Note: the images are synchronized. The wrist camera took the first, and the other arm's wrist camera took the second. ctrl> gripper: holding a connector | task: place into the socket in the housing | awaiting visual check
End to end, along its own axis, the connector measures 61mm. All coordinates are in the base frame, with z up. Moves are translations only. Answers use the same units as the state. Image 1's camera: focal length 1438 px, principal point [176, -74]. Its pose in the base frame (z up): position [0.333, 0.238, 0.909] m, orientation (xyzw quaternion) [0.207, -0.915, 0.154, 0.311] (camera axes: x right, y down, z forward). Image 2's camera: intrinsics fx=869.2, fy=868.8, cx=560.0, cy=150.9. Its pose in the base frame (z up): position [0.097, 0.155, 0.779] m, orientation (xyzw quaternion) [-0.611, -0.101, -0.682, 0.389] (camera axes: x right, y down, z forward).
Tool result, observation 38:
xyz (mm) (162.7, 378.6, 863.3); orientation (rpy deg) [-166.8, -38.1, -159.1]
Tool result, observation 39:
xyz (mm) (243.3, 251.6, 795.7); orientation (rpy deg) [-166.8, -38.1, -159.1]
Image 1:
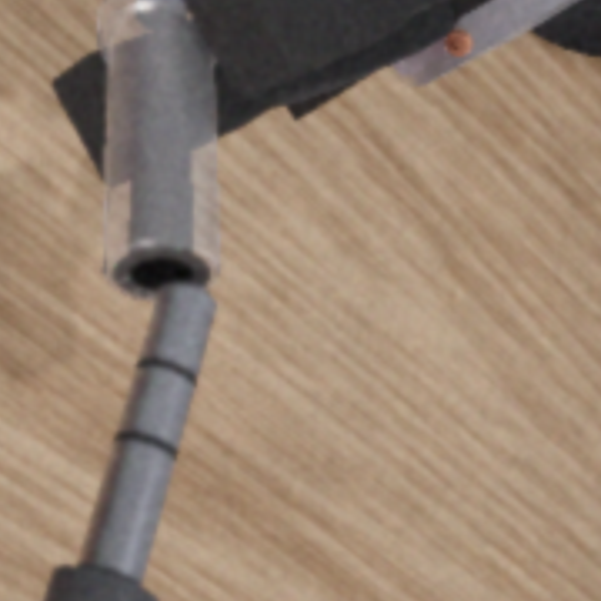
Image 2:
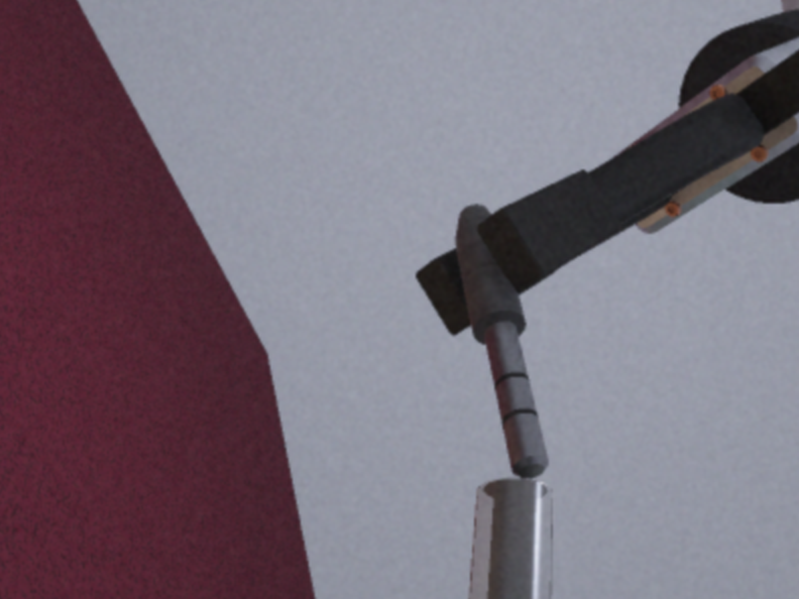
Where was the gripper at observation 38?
(162.7, 378.6, 863.3)
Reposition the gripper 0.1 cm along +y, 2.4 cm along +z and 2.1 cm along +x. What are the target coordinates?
(264.3, 252.6, 819.7)
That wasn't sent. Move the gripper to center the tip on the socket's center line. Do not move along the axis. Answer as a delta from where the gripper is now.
(1.5, 1.1, -2.4)
